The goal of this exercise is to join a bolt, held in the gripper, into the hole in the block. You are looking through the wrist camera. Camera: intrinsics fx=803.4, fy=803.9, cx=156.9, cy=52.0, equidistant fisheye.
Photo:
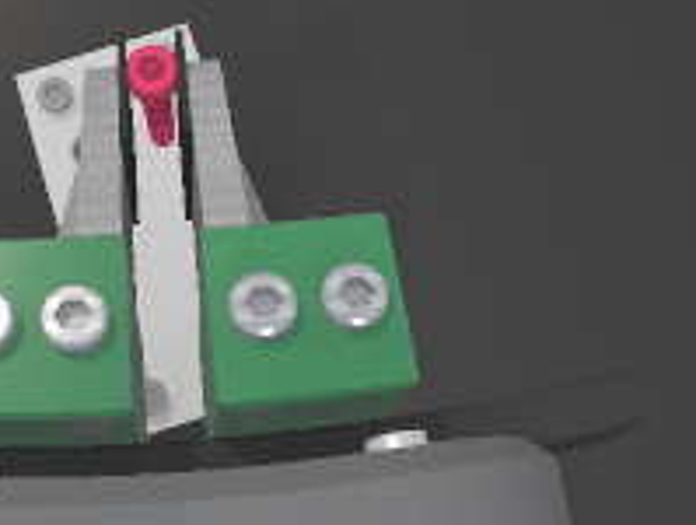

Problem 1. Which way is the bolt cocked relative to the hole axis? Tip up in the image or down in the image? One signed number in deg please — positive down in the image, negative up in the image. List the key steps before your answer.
Tip at (162, 134)
30 mm back along its center line: (151, 71)
If it were straight, that would be at (160, 69)
The difference has a component of 1.0 px down in the image
At about 8.2 px/mm, that's 1.0 / 8.2 = 0.1 mm
Its top leans asin(0.1 / 30) = 0° that way
So: 0
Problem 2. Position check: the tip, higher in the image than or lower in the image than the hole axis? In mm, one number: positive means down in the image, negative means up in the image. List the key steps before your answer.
Tip at (162, 134), hole at (88, 150)
Gap along the axis ≈ 8.0 mm
Pushed straight in, it lands at (163, 147)
Its miss has a component of 3.1 px up in the image
Scale that way ≈ 6.05 px/mm
Offset = 3.1 / 6.05 = 0.5 mm
So: -0.5
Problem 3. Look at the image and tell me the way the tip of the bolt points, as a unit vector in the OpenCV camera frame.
[0.05, 0.34, 0.94]
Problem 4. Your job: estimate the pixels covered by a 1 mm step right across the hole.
6.2
